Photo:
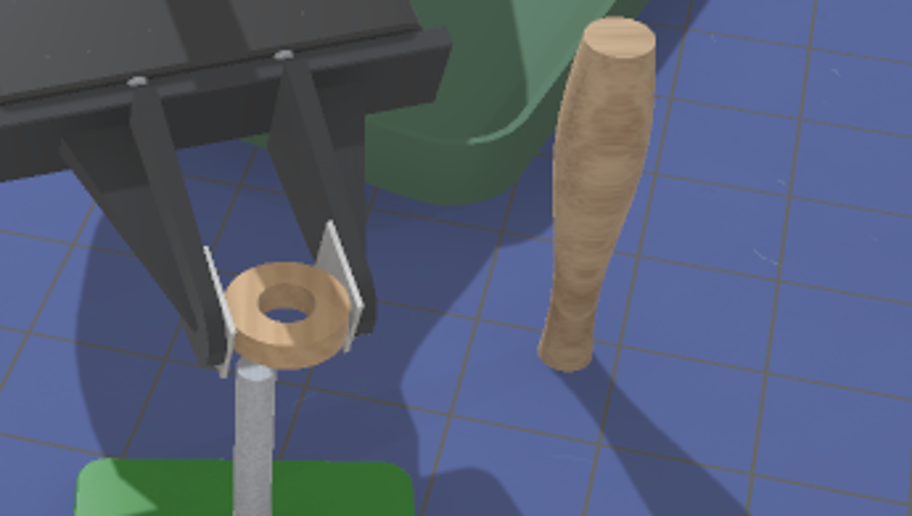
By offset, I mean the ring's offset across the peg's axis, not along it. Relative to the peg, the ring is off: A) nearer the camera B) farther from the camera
A
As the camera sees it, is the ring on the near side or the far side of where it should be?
the near side
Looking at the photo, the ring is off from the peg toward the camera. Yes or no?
Yes
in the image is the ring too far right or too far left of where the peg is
too far right
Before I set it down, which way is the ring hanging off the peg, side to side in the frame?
Right
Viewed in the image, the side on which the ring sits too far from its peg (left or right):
Right
